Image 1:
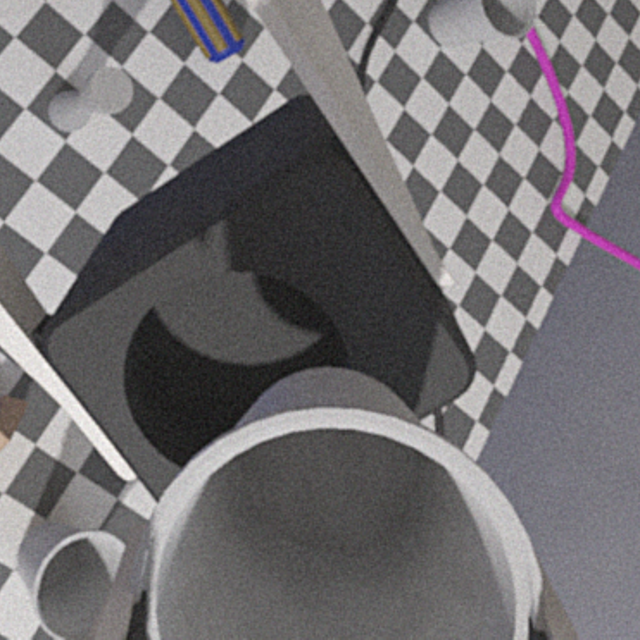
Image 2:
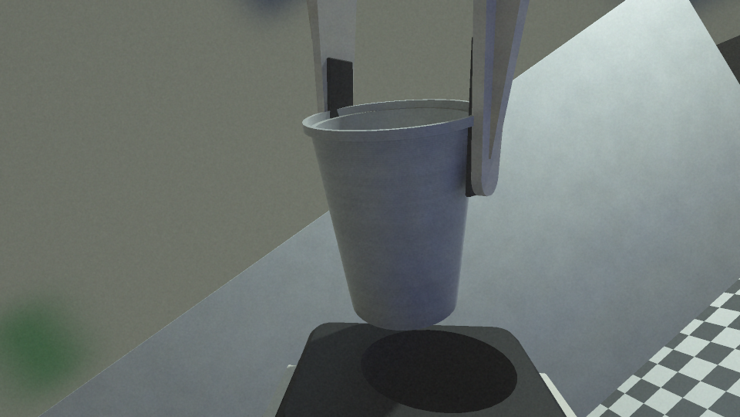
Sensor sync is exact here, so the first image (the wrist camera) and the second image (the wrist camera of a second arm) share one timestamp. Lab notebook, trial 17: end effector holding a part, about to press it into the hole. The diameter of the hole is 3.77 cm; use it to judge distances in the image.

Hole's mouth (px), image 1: (236, 380)
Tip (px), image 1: (329, 460)
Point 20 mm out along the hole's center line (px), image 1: (230, 440)
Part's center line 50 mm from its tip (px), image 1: (334, 611)
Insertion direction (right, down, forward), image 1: [0.02, -0.22, 0.97]
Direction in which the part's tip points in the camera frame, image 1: [0.06, -0.01, 1.00]
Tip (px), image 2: (404, 297)
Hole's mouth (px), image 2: (436, 364)
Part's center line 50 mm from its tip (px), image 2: (392, 116)
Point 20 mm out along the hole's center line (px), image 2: (439, 286)
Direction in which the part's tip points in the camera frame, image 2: [0.09, 0.93, 0.36]
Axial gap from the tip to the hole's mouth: 11.2 mm
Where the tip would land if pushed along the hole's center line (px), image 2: (403, 335)
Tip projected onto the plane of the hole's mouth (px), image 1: (326, 426)
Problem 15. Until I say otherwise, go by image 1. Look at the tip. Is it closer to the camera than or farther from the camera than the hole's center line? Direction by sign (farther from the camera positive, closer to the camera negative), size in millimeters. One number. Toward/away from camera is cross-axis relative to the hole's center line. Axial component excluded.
8.2
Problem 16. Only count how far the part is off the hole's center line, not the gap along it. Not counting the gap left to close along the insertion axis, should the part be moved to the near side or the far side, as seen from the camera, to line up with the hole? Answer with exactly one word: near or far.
near
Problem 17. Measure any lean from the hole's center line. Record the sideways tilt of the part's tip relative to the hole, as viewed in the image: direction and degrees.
Right, 2°
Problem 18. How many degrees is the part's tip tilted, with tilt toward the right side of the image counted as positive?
2°
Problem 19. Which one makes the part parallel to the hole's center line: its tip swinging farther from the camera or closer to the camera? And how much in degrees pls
Closer, 13°
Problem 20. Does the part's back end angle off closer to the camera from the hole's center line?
Yes
